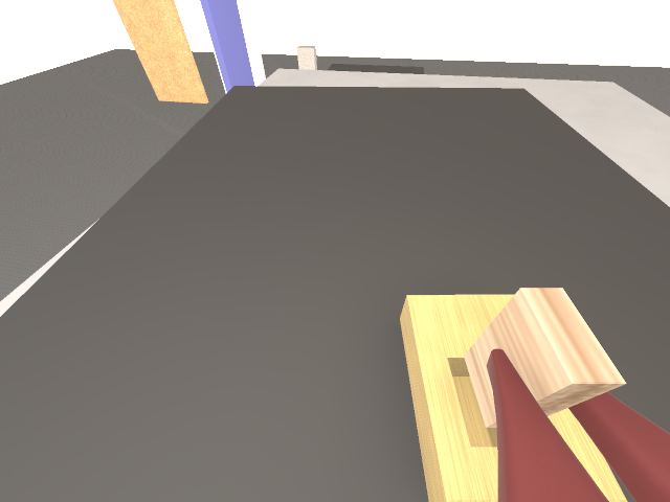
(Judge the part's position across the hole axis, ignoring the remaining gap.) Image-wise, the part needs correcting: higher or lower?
Lower
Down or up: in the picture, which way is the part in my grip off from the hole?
up
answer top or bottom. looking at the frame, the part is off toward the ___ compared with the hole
top
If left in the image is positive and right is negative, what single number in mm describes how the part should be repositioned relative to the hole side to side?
+0.9 mm
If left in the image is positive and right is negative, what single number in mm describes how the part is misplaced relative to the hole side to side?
-0.9 mm
